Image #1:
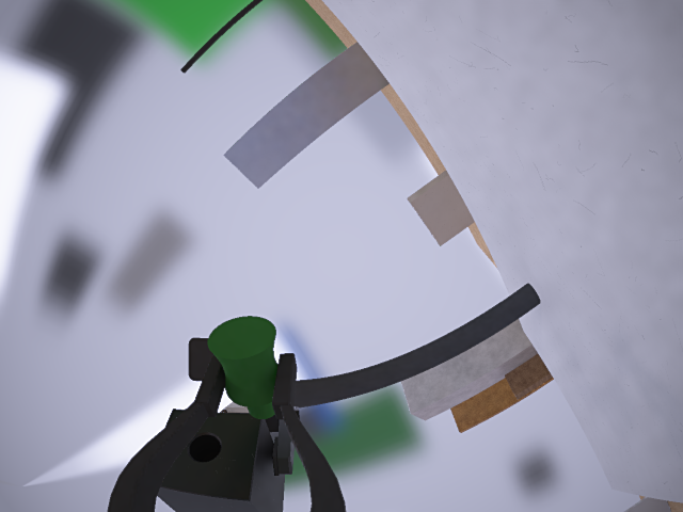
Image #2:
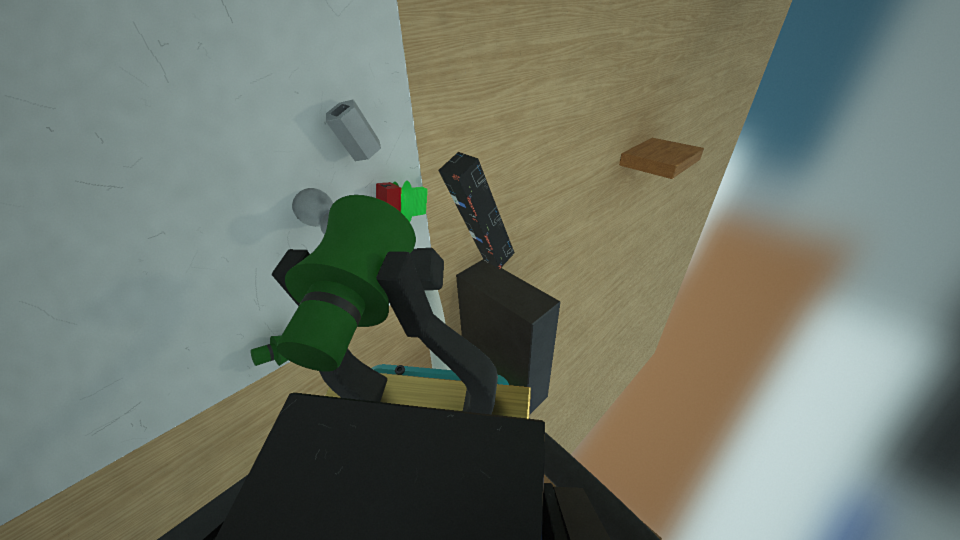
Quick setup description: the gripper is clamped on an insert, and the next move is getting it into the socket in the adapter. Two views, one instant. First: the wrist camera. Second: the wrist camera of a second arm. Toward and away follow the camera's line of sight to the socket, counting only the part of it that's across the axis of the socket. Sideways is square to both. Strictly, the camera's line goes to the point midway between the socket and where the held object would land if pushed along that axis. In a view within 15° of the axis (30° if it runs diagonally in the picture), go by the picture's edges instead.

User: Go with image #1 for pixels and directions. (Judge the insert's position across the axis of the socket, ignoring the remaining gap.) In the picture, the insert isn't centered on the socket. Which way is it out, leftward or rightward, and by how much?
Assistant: Rightward, 34.2 mm
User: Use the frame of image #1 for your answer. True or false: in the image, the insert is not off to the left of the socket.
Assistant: True
